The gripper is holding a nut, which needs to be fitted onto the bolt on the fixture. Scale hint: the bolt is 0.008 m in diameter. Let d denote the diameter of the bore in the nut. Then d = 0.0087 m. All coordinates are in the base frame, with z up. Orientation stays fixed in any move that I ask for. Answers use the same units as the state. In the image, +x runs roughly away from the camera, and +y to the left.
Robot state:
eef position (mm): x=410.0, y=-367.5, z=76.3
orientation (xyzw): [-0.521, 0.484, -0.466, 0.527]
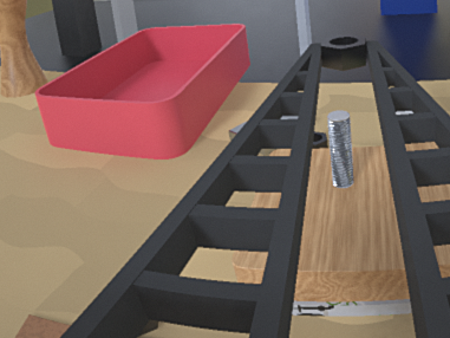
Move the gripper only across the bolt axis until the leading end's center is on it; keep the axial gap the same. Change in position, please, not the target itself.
x=11.7, y=4.7, z=0.0
